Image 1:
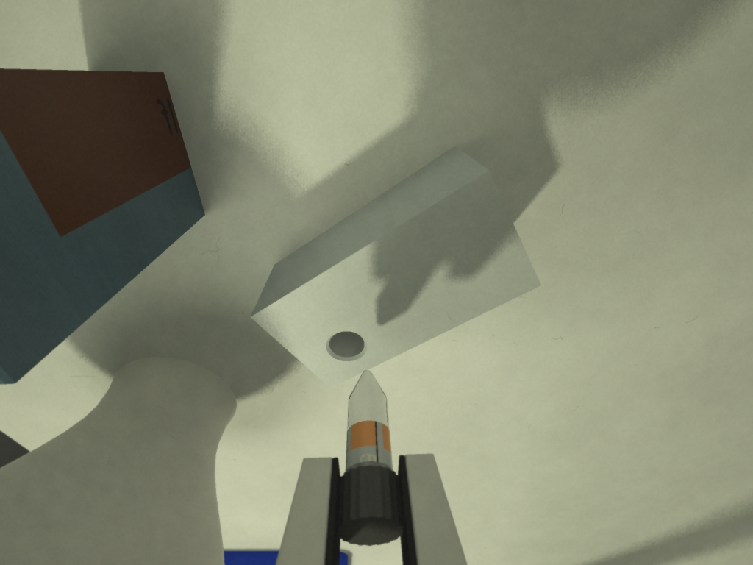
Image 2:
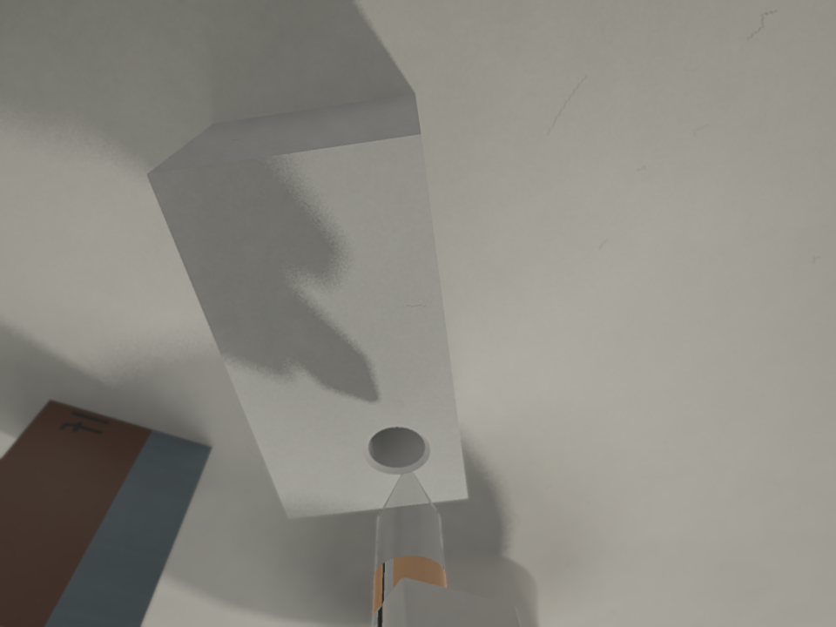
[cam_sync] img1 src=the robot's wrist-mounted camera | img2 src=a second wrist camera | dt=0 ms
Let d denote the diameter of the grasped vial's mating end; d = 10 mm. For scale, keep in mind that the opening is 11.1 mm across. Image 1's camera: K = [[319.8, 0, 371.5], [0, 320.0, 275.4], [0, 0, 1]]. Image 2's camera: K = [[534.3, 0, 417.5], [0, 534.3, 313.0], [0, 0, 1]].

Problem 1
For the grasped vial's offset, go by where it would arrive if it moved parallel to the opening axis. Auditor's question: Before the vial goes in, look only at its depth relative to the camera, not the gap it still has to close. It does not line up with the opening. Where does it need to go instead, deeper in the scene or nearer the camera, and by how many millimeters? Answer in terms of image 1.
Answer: Deeper in the scene, 0.9 mm
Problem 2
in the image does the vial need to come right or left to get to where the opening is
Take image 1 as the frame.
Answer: left
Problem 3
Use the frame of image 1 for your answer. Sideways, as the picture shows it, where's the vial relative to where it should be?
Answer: Too far right
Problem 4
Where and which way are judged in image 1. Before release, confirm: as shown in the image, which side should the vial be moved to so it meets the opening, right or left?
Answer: Left
